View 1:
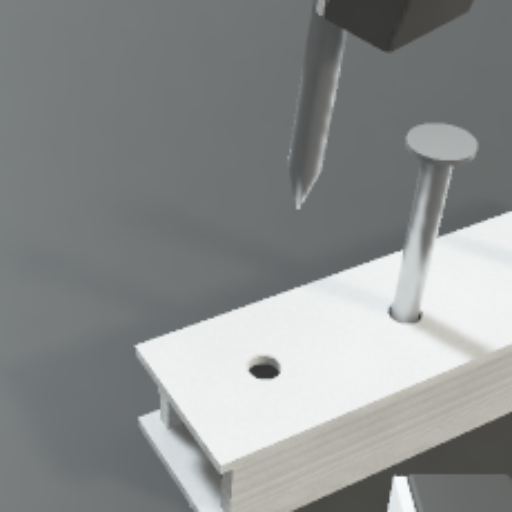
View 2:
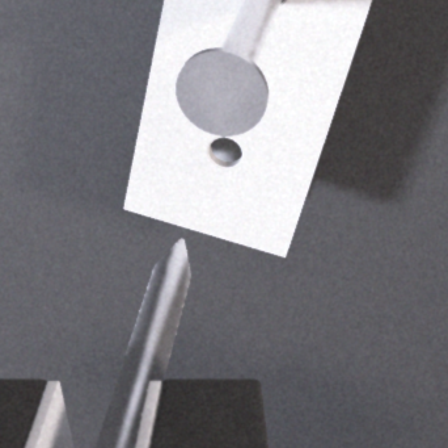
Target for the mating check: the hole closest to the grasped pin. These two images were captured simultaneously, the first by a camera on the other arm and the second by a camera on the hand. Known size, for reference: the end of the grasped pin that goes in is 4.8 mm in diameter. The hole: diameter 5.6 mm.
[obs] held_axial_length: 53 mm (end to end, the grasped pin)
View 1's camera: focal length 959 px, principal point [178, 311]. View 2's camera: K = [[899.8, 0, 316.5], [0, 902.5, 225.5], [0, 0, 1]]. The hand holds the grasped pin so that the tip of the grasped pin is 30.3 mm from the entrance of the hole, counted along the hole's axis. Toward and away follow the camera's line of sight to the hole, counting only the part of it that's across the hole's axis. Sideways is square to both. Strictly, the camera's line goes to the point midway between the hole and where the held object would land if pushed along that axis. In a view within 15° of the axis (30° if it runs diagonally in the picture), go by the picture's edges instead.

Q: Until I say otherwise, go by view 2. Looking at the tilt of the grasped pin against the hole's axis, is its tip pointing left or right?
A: left
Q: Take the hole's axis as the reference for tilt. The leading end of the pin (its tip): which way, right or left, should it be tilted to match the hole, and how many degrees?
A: Right, 3°
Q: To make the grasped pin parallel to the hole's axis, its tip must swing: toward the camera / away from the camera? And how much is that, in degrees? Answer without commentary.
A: 1 deg toward
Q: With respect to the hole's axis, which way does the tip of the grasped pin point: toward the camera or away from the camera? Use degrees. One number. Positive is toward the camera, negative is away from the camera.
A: -1
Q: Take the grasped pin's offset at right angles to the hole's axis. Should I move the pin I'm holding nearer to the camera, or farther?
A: I should move it farther.
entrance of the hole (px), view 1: [264, 366]
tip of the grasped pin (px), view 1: [297, 207]
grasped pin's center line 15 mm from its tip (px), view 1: [312, 119]
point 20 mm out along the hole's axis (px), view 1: [273, 272]
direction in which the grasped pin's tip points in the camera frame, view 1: [-0.05, 0.72, 0.70]
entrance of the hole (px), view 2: [225, 153]
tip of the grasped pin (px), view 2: [181, 240]
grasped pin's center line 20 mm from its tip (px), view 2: [152, 341]
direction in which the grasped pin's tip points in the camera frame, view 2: [0.05, -0.56, 0.83]
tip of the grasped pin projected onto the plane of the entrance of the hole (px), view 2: [225, 132]
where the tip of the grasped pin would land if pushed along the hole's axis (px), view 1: [281, 356]
